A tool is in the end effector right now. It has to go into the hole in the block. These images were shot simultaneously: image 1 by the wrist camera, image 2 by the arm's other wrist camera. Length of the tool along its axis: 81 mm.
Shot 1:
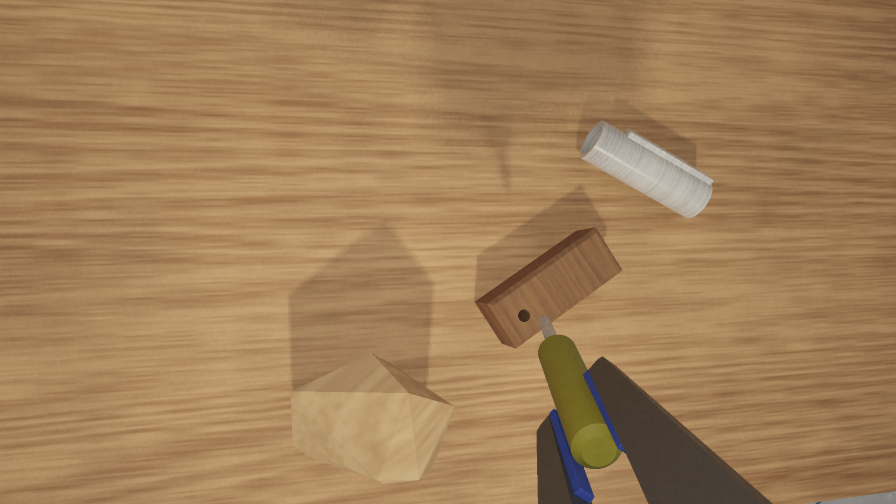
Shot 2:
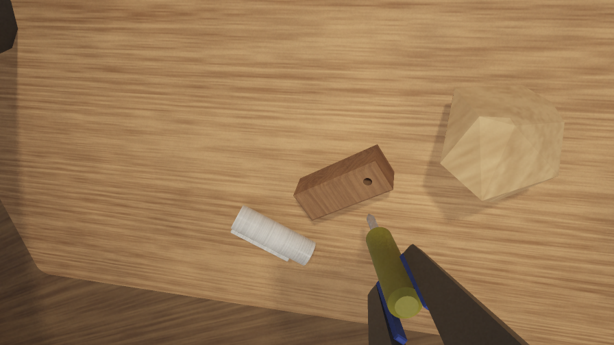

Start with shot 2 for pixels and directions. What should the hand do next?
Swing the tool's tail end 11° left and 19° to the far side, pivoting on its leading end. Shift the tool 3.1 mm left and 1.6 mm to the near side. Then slide it straight in.
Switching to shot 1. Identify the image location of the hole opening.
(524,315)
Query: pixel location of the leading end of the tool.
(541,315)
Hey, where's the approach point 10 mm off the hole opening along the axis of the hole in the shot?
(533,317)
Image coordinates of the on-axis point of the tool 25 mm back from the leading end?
(554,345)
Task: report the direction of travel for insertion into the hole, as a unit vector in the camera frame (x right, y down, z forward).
[-0.22, 0.04, 0.98]
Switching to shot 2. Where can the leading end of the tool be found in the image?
(368,214)
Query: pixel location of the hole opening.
(367,181)
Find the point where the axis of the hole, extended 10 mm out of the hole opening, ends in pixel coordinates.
(366,191)
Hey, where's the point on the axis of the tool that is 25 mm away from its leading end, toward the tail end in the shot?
(377,234)
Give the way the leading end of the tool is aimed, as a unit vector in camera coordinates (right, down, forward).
[-0.01, -0.27, 0.96]
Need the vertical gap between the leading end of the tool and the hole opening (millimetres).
26.6
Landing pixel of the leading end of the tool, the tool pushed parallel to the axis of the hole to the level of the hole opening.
(372,184)
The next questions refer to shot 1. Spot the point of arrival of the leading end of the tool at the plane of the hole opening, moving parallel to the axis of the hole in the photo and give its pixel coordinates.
(516,311)
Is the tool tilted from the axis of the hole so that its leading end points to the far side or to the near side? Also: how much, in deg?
9° to the far side
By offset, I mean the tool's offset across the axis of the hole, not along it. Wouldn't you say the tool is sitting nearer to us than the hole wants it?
Yes
